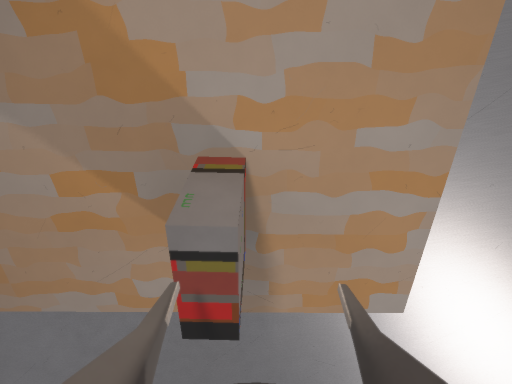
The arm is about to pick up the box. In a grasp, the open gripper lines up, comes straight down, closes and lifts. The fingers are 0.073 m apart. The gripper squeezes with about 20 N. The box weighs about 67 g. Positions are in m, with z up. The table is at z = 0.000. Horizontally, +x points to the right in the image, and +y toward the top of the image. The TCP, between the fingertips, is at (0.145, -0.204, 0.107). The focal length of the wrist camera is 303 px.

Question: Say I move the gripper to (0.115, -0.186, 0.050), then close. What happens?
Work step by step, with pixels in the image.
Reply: Open fingertips: (146, 190) and (269, 191)
Their height above the table: 0.050 m
Way in: clear.
The fingers overlap it by 0.038 m from their tips.
Width at the pads: 0.034 m
Once gripped, the pads press on it head-on.
Weight: about 67 g
Center of mass: (216, 240), 0.043 m horizontally from the middle of where it's gripped
The pads can hold that.
Answer: It's held firmly, and lifts cleanly.

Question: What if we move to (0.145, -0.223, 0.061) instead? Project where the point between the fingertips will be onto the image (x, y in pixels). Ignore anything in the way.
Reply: (258, 252)

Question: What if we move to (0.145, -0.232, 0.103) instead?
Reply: (258, 318)
